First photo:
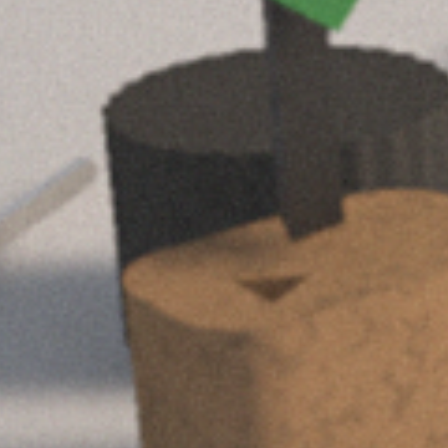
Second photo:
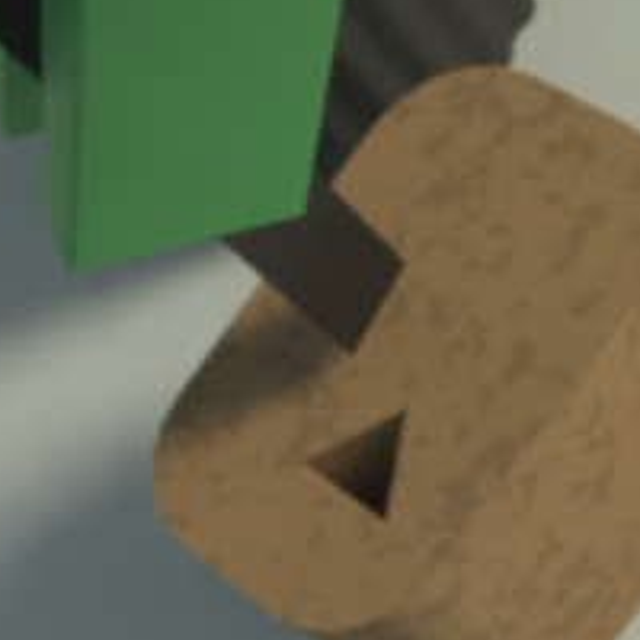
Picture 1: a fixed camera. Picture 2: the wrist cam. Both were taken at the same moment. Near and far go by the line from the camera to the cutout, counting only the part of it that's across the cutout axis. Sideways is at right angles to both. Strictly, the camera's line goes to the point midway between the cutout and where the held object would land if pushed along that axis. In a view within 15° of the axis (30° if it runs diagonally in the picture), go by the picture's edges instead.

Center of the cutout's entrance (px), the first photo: [271, 284]
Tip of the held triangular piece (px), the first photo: [305, 229]
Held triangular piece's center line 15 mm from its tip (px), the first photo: [294, 100]
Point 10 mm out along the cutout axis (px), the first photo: [264, 196]
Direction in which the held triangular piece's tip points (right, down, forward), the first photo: [0.09, 0.97, 0.22]
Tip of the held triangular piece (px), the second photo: [356, 301]
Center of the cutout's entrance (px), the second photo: [362, 464]
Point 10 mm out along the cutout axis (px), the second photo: [301, 415]
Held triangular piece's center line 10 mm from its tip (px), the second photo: [296, 245]
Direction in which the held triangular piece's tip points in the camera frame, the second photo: [0.55, 0.27, 0.79]
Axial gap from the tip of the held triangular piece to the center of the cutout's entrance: 1.7 mm
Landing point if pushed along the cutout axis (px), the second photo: [365, 310]
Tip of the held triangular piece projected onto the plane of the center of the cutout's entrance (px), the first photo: [306, 243]

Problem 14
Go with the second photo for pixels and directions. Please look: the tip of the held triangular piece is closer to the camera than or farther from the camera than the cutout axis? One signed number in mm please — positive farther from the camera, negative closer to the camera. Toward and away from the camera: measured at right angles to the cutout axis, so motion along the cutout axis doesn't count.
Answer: 8.6

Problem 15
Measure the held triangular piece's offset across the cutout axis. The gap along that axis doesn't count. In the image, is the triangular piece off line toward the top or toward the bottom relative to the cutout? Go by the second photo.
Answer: Toward the top

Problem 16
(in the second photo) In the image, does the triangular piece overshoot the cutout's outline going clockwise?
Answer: Yes.

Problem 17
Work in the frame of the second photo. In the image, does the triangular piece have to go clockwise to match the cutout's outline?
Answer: No.
